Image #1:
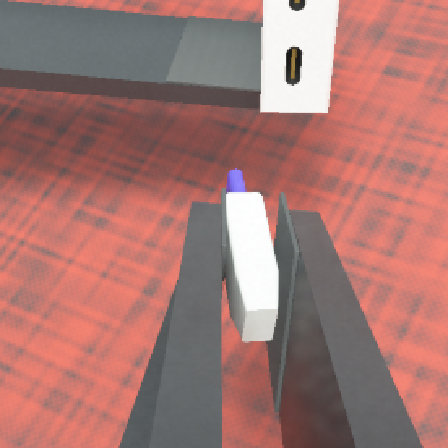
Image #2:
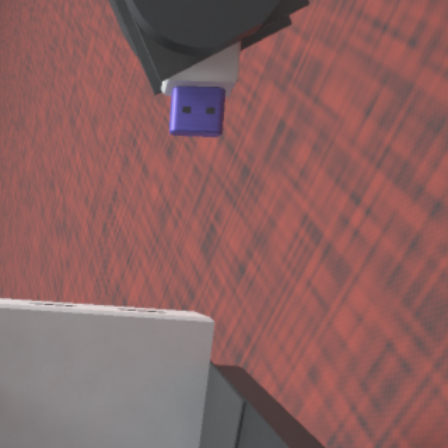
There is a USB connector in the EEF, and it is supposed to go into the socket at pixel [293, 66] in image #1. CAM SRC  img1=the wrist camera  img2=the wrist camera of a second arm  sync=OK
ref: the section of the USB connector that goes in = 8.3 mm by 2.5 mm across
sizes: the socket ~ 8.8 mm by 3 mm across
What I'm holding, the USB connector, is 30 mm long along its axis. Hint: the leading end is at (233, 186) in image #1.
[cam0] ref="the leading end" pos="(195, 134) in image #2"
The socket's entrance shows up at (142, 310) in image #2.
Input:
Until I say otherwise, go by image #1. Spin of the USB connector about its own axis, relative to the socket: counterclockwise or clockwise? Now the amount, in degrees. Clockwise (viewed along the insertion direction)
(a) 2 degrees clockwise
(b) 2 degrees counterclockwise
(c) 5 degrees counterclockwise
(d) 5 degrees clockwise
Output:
d

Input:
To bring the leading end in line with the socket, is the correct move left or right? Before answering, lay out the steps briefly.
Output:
Leading end at (233, 186), socket at (293, 66)
Gap along the axis ≈ 28.7 mm
Pushed straight in, it lands at (240, 81)
Its miss has a component of 52.9 px left
Scale that way ≈ 5.29 px/mm
Offset = 52.9 / 5.29 = 10.0 mm
=> Right

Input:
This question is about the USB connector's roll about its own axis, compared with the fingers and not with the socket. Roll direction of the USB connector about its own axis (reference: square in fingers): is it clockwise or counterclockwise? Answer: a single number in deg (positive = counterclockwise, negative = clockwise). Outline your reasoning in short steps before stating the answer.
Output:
Across its leading end, its midline runs from (226, 186) to (240, 186)
Square in the fingers, that would run from (226, 186) to (240, 186)
So it's rolled about 0°
=> 0

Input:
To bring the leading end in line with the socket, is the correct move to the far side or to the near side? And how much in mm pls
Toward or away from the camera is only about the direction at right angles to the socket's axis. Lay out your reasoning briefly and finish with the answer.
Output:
Image #1: leading end at (233, 186), socket at (293, 66)
Image #2: leading end at (195, 134), socket at (142, 310)
Let g be the gap along the axis, d the offset away from image #1's camera, and s the offset to the right in image #1
s ≈ -10.0 mm
In image #1 it looks 19.6 mm out along the axis: 0.59 g + 0.8 d + 0.04 s = 19.6
In image #2 it looks 28.0 mm out along the axis: 1.0 g + 0.01 d + 0.07 s = 28.0
Solving: g = 28.7 mm, d = 3.9 mm
=> Near side, 3.9 mm

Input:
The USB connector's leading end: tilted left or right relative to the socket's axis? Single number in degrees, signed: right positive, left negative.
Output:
-10

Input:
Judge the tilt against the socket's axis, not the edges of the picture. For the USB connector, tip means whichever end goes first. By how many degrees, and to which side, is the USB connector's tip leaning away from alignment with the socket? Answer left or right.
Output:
10 degrees, left
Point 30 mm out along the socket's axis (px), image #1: (293, 177)
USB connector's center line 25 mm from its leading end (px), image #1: (254, 300)
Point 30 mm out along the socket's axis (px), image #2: (160, 133)
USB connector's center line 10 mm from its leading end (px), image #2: (200, 69)
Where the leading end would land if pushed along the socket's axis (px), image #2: (174, 317)

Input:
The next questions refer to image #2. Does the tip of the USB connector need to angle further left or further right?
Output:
Further left

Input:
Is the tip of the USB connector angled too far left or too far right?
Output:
Too far right

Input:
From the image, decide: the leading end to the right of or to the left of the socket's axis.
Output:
Right

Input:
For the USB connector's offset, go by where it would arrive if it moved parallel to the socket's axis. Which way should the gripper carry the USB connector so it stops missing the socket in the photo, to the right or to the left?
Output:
It should carry it to the left.
